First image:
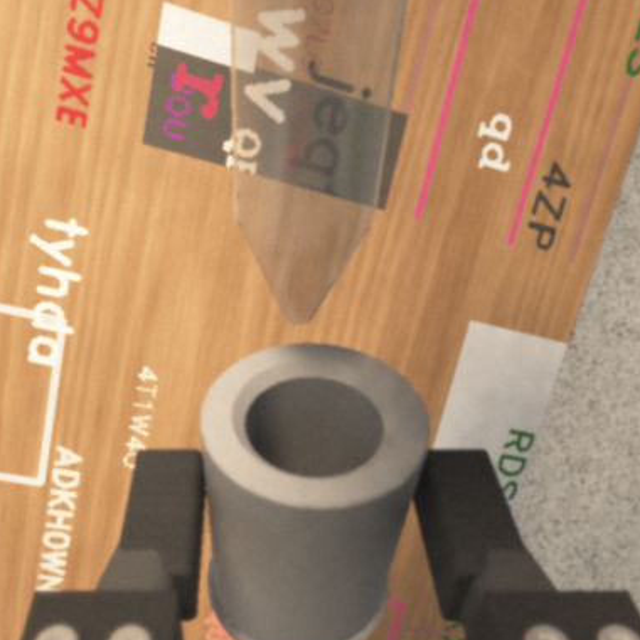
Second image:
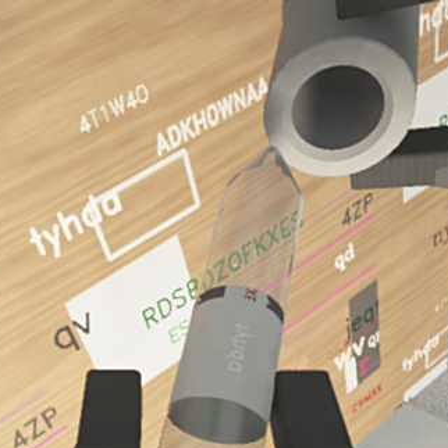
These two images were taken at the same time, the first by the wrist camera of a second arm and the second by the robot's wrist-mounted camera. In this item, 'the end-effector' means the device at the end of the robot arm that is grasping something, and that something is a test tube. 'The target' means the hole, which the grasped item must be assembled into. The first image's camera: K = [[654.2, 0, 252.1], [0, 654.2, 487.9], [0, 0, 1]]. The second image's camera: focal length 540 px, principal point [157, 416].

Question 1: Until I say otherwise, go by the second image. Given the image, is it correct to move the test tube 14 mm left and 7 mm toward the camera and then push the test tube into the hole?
Not yet. That move goes the wrong way. Move the test tube 14 mm right and 7 mm toward the camera. Then push it straight in.
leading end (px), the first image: [297, 315]
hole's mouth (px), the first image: [314, 415]
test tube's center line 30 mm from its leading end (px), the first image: [310, 109]
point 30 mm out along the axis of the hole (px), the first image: [334, 230]
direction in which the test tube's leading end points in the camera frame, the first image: [0.00, 0.62, 0.78]
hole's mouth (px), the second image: [336, 115]
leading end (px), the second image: [271, 154]
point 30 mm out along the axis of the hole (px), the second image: [323, 204]
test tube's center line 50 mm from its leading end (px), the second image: [238, 314]
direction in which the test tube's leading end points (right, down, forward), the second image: [0.23, -0.88, 0.43]
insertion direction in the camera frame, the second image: [0.23, -0.88, 0.43]
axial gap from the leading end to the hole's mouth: 7 mm
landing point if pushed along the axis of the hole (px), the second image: [275, 136]
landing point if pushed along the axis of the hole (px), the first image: [295, 350]

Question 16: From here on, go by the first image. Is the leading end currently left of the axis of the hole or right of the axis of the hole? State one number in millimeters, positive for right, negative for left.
-4

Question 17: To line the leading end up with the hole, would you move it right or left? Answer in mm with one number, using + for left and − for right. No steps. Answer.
-4
